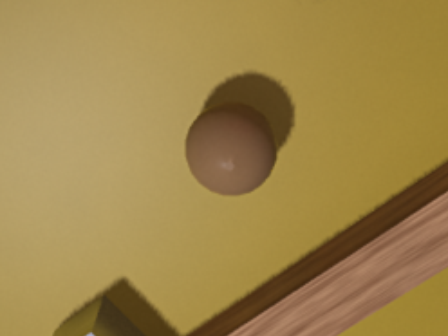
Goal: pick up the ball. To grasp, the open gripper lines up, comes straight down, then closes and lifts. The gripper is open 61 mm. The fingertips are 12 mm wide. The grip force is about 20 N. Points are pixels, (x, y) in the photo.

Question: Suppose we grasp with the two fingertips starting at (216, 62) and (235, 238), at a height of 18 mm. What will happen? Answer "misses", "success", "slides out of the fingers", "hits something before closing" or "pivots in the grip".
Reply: success
